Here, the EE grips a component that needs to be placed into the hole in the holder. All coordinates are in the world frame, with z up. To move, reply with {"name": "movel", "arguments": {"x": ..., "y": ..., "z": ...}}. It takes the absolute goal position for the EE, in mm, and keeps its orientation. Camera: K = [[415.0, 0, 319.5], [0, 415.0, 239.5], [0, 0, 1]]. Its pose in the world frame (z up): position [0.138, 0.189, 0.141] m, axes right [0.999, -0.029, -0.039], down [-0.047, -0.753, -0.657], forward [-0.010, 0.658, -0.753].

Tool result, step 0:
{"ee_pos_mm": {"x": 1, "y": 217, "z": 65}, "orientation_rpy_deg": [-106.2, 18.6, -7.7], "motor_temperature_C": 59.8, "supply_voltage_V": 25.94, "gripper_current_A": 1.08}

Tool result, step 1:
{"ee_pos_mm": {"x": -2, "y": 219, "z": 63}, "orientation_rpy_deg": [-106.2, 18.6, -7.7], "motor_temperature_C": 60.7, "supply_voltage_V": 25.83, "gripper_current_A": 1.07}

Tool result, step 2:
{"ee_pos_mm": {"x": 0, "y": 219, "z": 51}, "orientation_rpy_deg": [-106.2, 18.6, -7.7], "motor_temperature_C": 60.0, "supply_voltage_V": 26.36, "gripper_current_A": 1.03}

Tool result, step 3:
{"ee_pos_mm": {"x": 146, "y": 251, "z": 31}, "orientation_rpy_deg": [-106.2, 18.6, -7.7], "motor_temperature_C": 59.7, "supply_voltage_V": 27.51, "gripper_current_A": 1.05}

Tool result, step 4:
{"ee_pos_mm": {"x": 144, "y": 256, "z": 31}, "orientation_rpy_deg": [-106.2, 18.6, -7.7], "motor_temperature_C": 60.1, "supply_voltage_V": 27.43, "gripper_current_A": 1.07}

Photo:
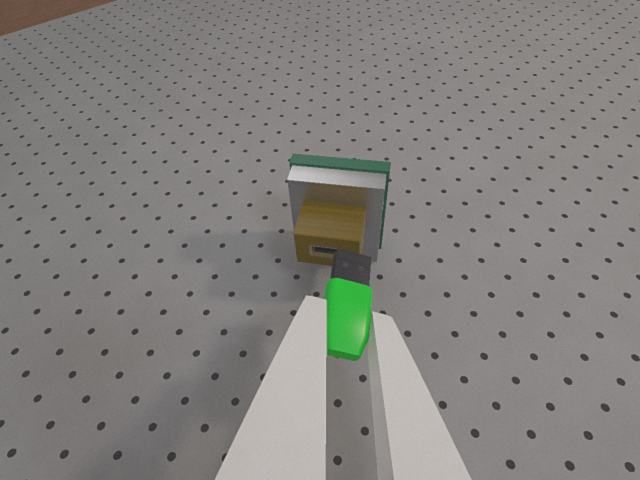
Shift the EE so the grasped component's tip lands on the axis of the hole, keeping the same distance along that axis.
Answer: {"name": "movel", "arguments": {"x": 134, "y": 258, "z": 20}}

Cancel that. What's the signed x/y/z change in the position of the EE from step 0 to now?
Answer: {"x": 143, "y": 39, "z": -34}
